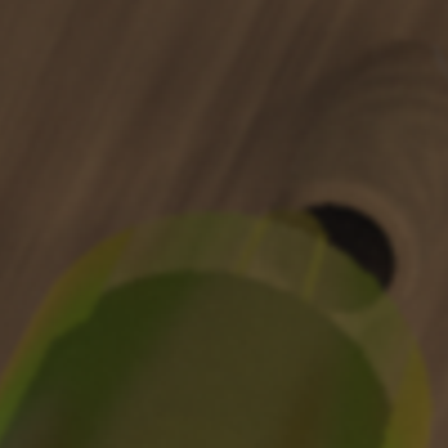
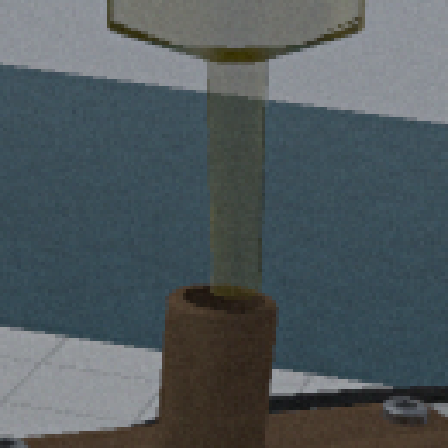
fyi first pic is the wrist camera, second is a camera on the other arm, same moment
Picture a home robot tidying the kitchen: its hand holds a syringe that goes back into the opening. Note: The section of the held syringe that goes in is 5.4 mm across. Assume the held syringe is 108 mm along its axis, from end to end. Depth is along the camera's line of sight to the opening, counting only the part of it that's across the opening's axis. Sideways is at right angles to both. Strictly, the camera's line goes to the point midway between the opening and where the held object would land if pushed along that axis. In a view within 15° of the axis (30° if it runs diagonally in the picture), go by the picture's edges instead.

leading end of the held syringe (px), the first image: (289,240)
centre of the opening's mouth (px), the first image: (335,258)
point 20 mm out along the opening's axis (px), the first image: (261,406)
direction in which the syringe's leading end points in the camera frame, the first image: [0.00, -0.41, 0.91]
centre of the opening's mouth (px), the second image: (223,298)
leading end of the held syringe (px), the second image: (236,291)
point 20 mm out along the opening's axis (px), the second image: (244,80)
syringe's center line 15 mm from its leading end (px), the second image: (236,125)
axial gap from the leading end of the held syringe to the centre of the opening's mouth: 1.6 mm
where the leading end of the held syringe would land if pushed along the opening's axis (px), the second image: (234,308)
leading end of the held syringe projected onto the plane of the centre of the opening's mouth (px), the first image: (295,230)
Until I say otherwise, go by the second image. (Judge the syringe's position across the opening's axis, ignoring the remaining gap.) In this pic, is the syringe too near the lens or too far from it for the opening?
Too near
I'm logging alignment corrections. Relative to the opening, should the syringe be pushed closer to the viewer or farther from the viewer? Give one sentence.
It should be pushed farther from the viewer.
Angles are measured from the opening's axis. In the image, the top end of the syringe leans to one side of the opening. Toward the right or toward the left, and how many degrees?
Toward the left, 5°
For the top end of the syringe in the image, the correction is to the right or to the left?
right
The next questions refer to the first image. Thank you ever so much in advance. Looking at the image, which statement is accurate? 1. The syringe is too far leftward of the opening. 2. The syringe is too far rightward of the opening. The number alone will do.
1
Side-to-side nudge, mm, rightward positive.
3.0 mm
